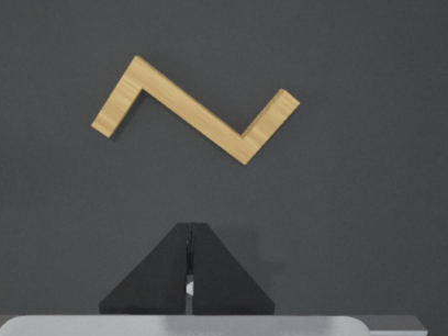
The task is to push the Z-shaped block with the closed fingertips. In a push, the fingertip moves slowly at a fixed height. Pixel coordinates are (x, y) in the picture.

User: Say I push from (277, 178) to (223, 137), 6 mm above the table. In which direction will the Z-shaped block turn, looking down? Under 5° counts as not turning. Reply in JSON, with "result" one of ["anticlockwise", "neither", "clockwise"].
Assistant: {"result": "neither"}
